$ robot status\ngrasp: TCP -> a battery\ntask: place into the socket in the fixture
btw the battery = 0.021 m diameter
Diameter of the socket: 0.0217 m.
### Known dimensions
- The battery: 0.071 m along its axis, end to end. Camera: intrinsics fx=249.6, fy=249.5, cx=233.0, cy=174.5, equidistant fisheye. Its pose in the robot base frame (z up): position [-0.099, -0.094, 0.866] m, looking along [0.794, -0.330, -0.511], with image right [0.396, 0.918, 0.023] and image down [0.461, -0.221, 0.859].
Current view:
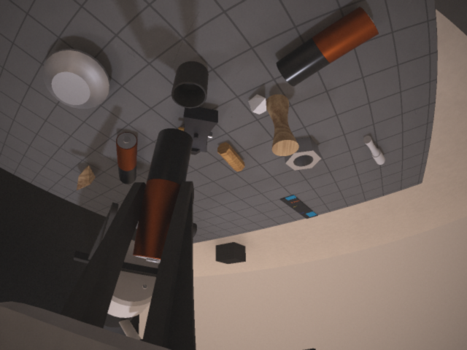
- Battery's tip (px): (175, 137)
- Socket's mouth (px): (188, 95)
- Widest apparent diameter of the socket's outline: 32 px
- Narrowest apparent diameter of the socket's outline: 24 px
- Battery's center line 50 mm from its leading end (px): (159, 221)
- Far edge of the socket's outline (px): (187, 107)
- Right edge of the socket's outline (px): (204, 98)
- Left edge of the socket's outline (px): (173, 93)
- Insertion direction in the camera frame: [-0.02, -0.86, 0.51]
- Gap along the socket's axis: 34.8 mm
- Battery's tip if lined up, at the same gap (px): (183, 135)
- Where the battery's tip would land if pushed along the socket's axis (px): (181, 98)

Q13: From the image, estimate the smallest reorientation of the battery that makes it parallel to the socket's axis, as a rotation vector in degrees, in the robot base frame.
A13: [-8, -4, 0]

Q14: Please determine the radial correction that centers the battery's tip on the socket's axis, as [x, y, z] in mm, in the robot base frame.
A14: [0.3, 5.4, 0.0]

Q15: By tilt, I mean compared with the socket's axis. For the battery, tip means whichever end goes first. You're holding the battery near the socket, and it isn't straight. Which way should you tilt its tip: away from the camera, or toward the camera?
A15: away

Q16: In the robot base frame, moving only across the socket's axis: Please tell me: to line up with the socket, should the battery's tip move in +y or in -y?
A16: +y

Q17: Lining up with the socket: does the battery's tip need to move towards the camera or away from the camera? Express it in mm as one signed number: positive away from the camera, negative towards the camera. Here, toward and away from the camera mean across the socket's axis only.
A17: -3.1

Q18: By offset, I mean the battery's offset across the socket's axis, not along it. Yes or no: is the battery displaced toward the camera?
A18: No

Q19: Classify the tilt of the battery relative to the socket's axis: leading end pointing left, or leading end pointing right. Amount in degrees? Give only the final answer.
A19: Right, 4°

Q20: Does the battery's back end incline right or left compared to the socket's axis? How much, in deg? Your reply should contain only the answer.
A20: Left, 4°

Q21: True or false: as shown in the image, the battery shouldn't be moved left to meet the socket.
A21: True

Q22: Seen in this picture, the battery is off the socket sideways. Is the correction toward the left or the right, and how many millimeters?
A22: Toward the right, 4.4 mm
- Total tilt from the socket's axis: 9°
